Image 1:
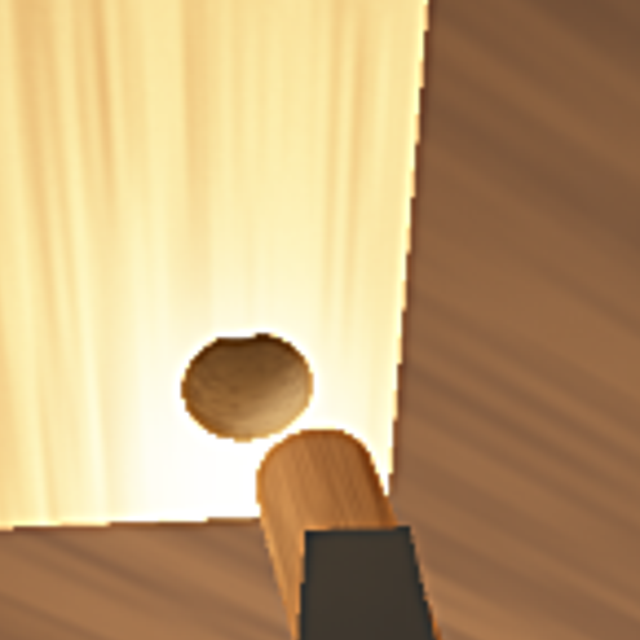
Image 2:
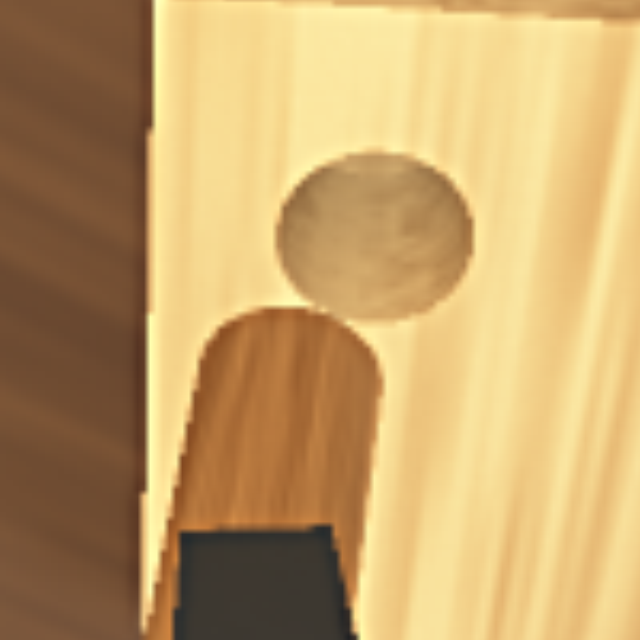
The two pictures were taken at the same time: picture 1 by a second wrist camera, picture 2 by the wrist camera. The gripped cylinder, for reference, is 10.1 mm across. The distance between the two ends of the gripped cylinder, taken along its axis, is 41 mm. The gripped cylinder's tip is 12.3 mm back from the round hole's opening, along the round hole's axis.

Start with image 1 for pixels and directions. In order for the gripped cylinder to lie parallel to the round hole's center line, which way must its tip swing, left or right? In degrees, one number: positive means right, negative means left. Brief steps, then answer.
Tip at (311, 472)
10 mm back along its center line: (334, 541)
If it were straight, that would be at (325, 551)
The difference has a component of 10.3 px right
At about 12.96 px/mm, that's 10.3 / 12.96 = 0.8 mm
Its tail end leans asin(0.8 / 10) = 5° that way, so its tip points left
=> 5
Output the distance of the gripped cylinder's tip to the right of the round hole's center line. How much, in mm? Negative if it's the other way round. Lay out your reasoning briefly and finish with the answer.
Tip at (311, 472), round hole at (247, 388)
Gap along the axis ≈ 12.3 mm
Pushed straight in, it lands at (296, 384)
Its miss has a component of 49.1 px right
Scale that way ≈ 11.55 px/mm
Offset = 49.1 / 11.55 = 4.3 mm
=> 4.3
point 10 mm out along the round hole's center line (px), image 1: (257, 459)
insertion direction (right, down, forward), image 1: [-0.11, -0.73, 0.67]
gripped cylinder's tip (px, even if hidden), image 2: (293, 362)
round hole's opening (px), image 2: (374, 240)
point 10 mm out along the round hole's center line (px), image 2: (372, 340)
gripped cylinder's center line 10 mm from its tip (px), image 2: (272, 490)
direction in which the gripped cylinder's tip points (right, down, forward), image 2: [0.13, -0.78, 0.60]
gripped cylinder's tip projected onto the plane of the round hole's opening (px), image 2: (300, 238)
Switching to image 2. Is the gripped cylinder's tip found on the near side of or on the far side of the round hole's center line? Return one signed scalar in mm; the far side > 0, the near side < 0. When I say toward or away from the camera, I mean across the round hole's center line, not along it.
0.0
